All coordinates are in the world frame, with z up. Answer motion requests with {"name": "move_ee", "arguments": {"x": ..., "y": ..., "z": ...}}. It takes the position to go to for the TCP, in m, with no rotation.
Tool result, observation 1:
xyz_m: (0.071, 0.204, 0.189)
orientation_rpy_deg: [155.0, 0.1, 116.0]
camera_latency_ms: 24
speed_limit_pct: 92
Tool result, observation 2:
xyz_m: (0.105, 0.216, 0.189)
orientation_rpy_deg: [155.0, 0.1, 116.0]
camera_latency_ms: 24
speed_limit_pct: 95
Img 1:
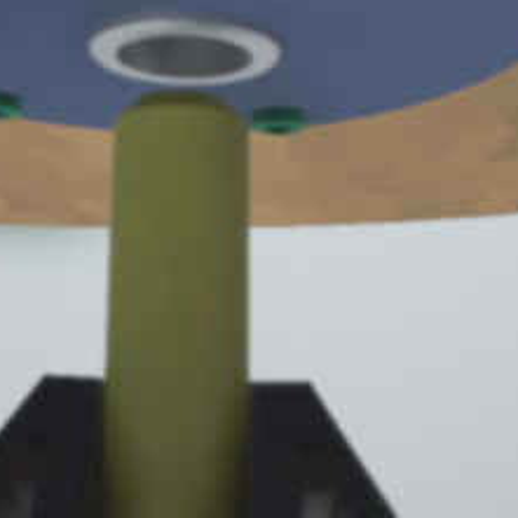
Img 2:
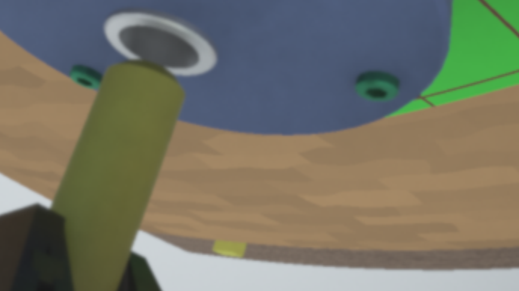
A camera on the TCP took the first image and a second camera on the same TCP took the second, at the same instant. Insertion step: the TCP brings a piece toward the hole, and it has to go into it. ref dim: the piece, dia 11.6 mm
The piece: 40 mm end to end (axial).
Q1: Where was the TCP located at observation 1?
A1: (0.071, 0.204, 0.189)

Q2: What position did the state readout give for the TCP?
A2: (0.105, 0.216, 0.189)

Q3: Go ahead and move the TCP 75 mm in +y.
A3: {"name": "move_ee", "arguments": {"x": 0.105, "y": 0.291, "z": 0.189}}
